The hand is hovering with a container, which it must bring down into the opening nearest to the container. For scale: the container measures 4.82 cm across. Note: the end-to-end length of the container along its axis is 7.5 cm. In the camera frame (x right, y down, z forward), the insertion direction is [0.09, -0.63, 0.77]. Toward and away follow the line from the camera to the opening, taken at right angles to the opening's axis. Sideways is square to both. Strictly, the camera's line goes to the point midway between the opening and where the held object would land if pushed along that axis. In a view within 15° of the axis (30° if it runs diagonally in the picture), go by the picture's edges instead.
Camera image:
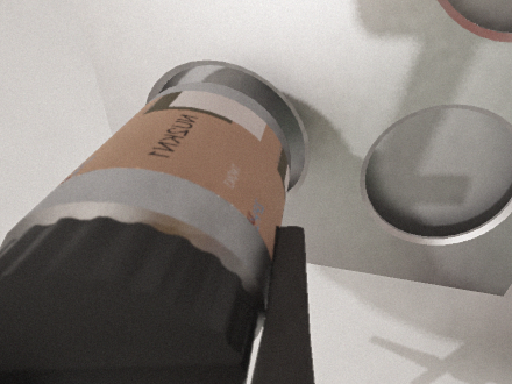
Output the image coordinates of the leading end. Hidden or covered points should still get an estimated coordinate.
(217, 155)

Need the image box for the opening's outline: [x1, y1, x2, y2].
[149, 66, 304, 209]

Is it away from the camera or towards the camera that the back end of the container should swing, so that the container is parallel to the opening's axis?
away

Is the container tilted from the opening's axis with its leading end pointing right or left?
left

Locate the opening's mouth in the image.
(227, 147)

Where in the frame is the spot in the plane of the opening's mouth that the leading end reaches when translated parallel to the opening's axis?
(231, 136)

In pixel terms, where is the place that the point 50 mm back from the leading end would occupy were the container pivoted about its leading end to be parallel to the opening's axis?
(138, 265)

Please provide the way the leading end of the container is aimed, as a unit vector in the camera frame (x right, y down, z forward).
[-0.02, -0.61, 0.79]

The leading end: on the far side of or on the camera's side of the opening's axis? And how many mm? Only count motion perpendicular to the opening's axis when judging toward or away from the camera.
camera's side, 4.9 mm

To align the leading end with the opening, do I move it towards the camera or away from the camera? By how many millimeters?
away, 4.9 mm

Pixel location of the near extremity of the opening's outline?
(269, 89)

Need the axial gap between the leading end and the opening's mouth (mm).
14.1 mm
